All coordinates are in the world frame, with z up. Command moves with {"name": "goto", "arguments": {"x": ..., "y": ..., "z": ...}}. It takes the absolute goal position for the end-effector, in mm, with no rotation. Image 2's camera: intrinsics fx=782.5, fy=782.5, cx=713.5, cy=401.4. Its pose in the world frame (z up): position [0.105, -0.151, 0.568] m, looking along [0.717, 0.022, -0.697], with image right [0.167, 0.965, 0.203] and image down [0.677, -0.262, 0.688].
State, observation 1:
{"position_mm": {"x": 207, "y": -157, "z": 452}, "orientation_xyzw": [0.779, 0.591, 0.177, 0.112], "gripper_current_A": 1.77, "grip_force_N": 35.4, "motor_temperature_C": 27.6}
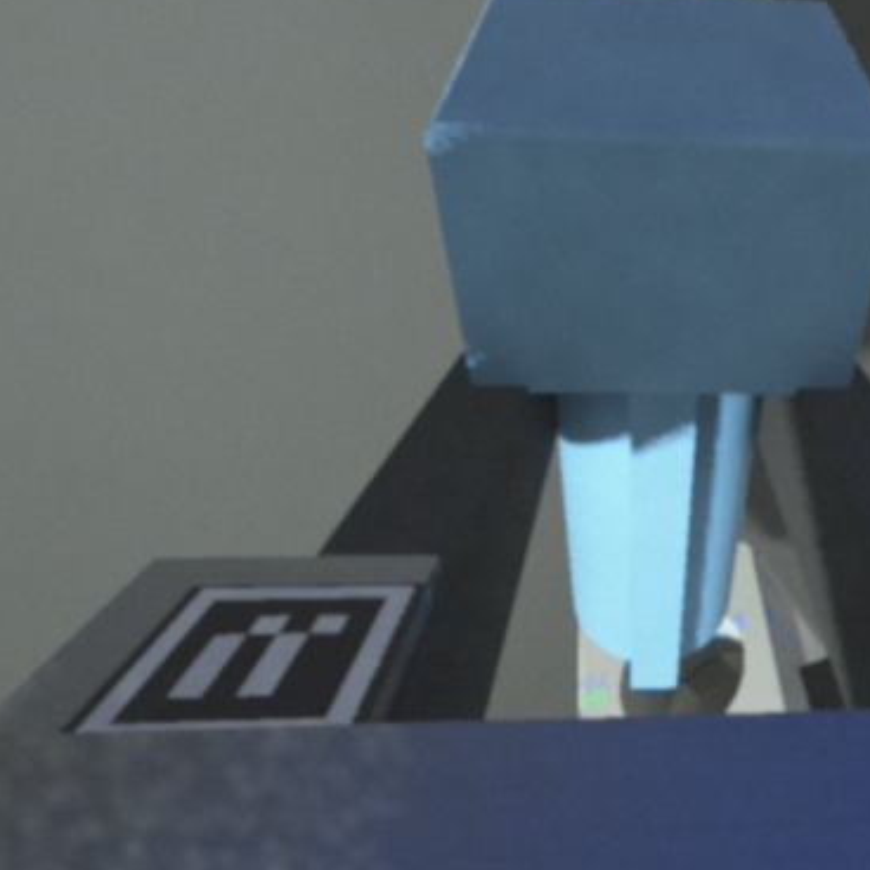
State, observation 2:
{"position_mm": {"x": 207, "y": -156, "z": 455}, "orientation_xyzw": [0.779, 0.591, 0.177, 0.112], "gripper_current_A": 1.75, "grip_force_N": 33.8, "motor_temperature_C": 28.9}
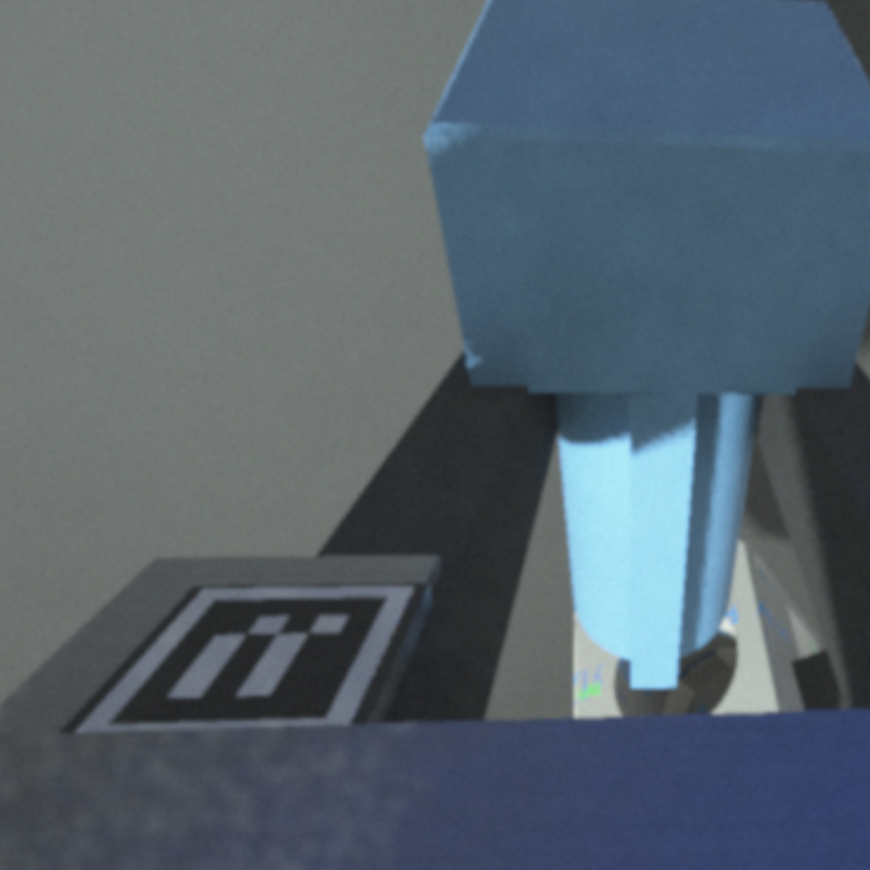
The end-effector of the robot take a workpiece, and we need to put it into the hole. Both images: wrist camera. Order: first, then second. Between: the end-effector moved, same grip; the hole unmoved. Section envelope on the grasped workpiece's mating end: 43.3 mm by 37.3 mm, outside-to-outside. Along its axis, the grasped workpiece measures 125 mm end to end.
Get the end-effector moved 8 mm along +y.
{"name": "goto", "arguments": {"x": 207, "y": -148, "z": 455}}
